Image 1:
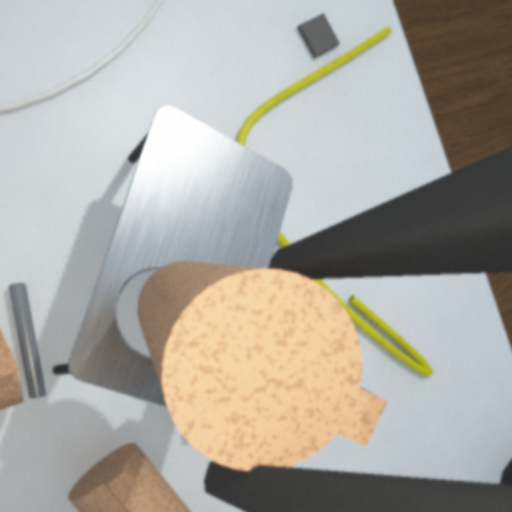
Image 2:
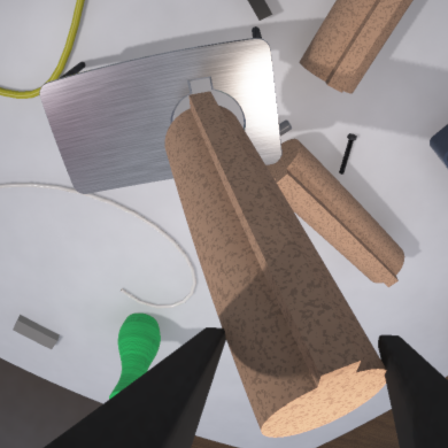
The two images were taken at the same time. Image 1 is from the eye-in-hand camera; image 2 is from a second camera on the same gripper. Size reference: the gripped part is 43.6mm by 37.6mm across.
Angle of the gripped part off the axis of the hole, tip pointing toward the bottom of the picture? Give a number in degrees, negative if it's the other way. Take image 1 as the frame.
-6
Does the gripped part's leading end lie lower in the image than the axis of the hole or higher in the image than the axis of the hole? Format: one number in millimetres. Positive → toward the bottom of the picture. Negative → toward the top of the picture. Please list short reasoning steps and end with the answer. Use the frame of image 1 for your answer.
Tip at [186, 309], hole at [162, 313]
Gap along the axis ≈ 23.8 mm
Pushed straight in, it lands at [166, 315]
Its miss has a component of 3.0 px toward the bottom of the picture
Scale that way ≈ 2.37 px/mm
Offset = 3.0 / 2.37 = 1.3 mm
Final answer: 1.3
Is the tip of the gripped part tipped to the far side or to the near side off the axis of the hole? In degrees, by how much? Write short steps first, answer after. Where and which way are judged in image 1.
Tip at [186, 309]
50 mm back along its center line: [203, 322]
If it were straight, that would be at [241, 292]
The difference has a component of 41.9 px to the near side
At about 2.87 px/mm, that's 41.9 / 2.87 = 14.6 mm
Its tail end leans asin(14.6 / 50) = 17° that way, so its tip points to the far side
Final answer: 17 degrees to the far side
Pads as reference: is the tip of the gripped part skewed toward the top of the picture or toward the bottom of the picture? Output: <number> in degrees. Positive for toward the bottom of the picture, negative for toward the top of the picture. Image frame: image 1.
-25
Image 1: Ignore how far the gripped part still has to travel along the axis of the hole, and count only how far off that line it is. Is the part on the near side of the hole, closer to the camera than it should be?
No
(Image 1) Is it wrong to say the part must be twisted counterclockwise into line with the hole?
No
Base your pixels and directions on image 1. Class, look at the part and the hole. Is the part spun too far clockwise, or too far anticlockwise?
clockwise
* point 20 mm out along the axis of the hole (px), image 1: [178, 308]
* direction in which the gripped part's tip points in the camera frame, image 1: [-0.27, -0.13, 0.95]
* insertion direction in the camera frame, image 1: [-0.50, 0.07, 0.86]
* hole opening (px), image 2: [207, 124]
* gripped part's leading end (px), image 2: [203, 139]
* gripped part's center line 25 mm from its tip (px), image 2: [216, 169]
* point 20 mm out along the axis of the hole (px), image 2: [205, 140]
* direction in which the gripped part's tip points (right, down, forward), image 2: [-0.37, -0.69, 0.62]
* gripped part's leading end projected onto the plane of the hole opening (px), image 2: [207, 120]
